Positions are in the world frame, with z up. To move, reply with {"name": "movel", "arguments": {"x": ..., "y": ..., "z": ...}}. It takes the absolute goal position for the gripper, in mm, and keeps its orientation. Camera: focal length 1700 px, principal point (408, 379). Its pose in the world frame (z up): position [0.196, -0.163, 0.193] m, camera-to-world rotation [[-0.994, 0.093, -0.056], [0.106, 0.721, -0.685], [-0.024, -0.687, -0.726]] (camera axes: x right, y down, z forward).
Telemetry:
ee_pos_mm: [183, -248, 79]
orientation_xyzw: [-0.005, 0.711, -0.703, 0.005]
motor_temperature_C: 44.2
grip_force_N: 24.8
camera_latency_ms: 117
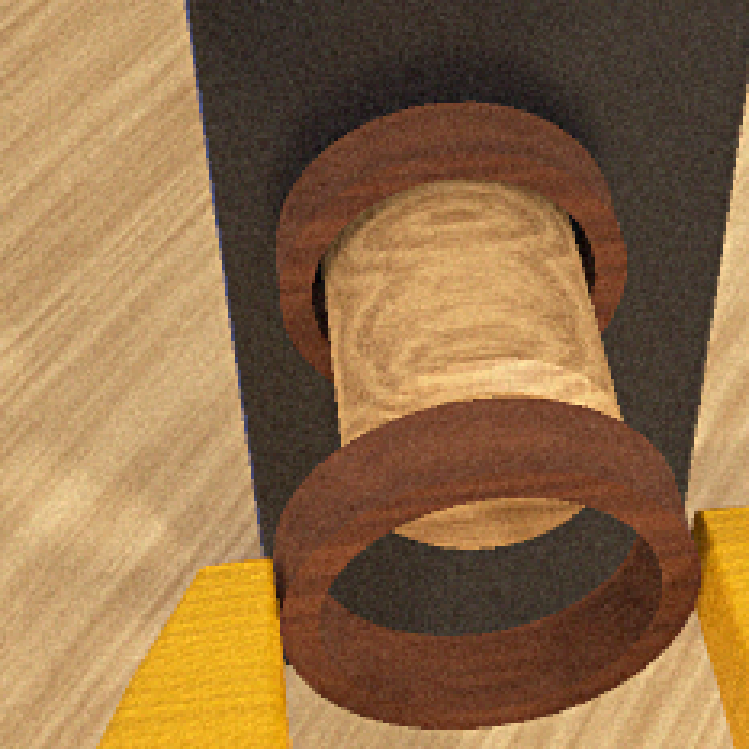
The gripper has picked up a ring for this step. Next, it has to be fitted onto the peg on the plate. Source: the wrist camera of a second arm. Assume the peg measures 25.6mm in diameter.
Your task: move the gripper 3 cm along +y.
{"name": "movel", "arguments": {"x": 183, "y": -218, "z": 79}}
